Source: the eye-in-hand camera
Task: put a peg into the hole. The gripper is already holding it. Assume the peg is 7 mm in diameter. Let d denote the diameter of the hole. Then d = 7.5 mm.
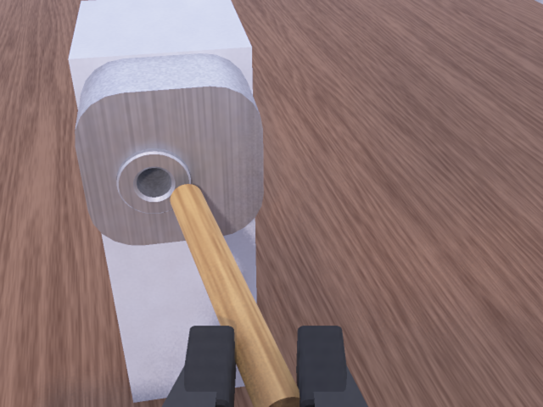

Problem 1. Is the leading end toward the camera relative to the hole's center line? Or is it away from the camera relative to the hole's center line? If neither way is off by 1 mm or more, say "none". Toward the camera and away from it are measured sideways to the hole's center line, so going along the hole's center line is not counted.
away
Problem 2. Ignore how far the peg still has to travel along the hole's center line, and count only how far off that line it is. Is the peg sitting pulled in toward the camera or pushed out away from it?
Pushed out away from the camera, 2.4 mm.
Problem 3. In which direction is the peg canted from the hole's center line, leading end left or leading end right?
left
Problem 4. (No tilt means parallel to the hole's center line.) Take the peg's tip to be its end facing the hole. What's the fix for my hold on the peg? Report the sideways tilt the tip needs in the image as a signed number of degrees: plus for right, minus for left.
9°
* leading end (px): (186, 198)
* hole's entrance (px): (154, 184)
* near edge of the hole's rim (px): (152, 169)
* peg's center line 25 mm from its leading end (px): (218, 269)
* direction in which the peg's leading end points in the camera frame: [-0.34, -0.53, 0.78]
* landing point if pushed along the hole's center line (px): (185, 191)
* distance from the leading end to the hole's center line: 6.8 mm
